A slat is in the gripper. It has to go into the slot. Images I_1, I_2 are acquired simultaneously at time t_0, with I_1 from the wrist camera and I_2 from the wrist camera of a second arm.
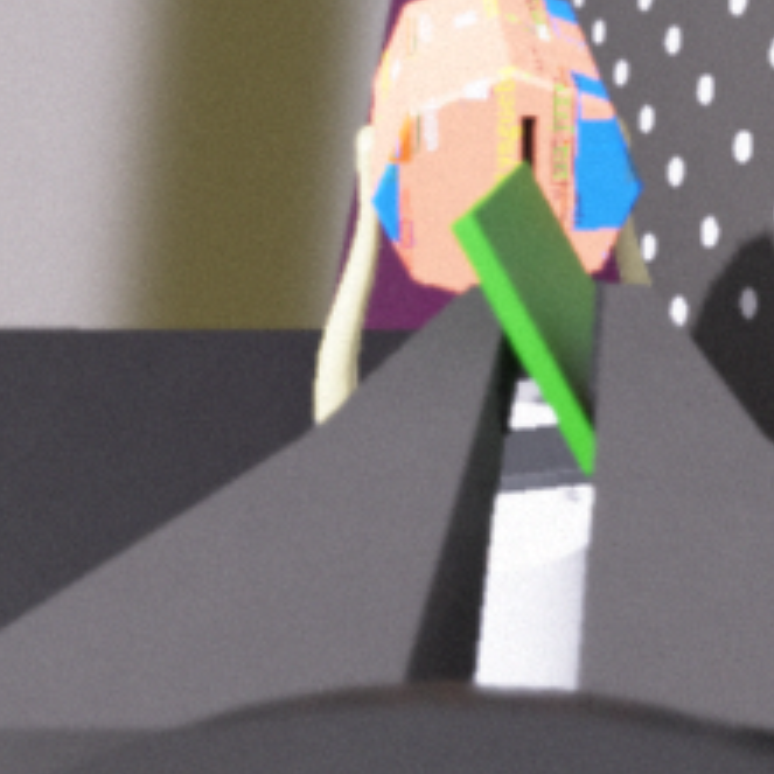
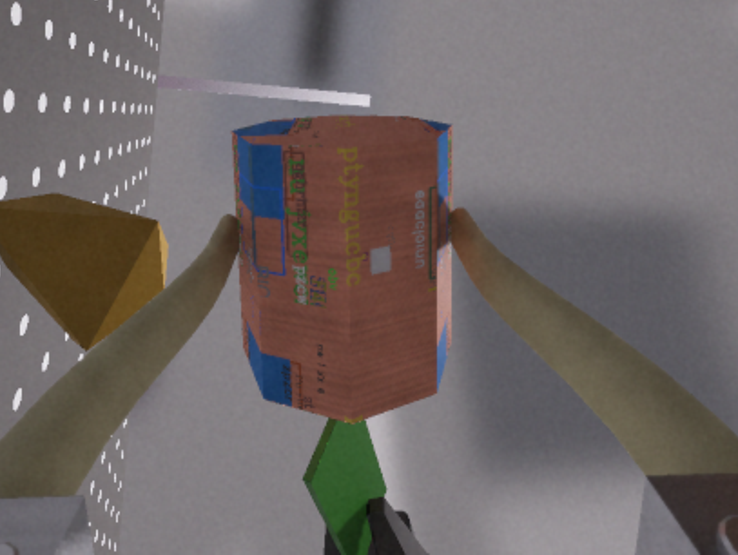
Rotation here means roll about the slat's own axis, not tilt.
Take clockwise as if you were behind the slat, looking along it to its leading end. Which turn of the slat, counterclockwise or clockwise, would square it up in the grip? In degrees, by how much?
29 deg clockwise
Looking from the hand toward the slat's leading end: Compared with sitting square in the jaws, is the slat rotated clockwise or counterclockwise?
counterclockwise
